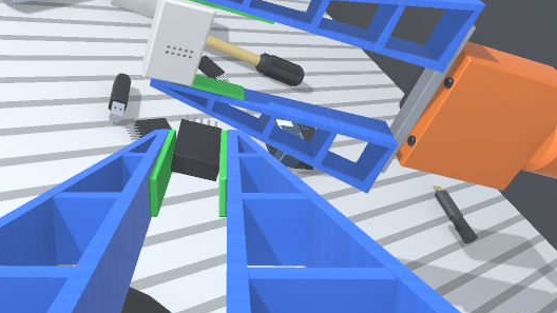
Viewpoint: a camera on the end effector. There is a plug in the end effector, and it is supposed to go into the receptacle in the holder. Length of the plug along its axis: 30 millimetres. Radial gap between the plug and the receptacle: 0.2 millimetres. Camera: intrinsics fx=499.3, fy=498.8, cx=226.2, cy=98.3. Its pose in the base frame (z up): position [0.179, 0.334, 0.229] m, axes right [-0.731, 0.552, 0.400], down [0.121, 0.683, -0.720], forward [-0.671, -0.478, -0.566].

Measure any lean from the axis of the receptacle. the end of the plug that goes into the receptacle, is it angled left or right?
right

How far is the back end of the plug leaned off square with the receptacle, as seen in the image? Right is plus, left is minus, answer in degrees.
-6°

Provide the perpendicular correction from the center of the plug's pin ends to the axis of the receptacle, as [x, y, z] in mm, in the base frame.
[4.2, -2.4, -1.9]

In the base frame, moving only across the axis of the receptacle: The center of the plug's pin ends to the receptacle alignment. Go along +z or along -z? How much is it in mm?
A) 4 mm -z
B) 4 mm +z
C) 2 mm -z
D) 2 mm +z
C

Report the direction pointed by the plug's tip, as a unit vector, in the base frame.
[-0.67, -0.71, -0.23]

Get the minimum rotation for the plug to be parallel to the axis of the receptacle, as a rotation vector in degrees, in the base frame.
[-7, 3, 11]

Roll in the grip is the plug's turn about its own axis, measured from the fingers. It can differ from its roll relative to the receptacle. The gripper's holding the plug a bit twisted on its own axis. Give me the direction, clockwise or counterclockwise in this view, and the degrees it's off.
Clockwise, 15°

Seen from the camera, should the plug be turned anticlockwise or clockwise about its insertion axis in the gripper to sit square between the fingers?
Anticlockwise

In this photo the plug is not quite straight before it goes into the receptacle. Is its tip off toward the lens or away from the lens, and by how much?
Away from the lens, 11°

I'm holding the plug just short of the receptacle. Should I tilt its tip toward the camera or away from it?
Toward the camera.
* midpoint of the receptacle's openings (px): (179, 52)
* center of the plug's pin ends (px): (200, 122)
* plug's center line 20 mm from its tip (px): (197, 150)
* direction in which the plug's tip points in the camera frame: [0.00, -0.40, 0.92]
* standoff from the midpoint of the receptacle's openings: 50 mm
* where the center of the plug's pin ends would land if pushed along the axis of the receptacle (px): (191, 51)
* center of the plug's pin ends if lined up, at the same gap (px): (185, 123)
